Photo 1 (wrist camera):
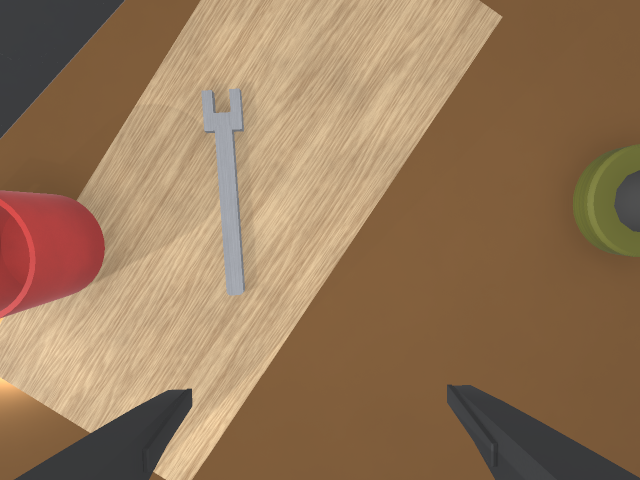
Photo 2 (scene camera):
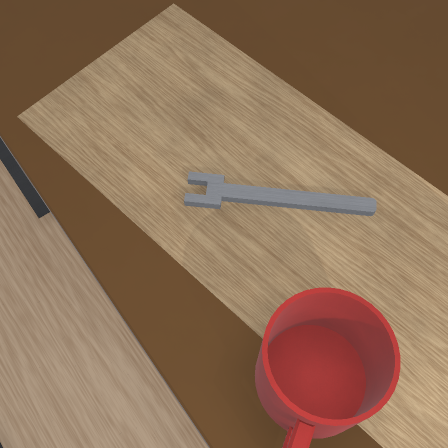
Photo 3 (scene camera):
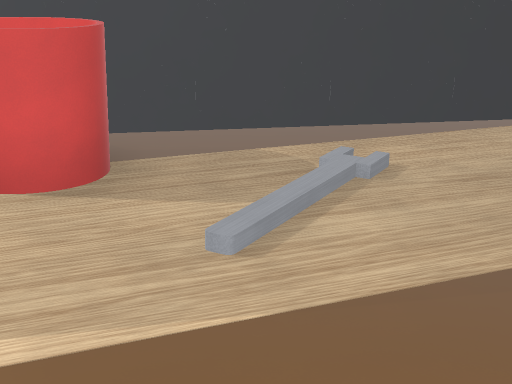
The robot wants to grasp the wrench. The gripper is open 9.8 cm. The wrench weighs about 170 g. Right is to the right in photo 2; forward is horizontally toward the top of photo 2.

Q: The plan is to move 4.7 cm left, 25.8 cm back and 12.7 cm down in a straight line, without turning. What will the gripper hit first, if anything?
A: The mug
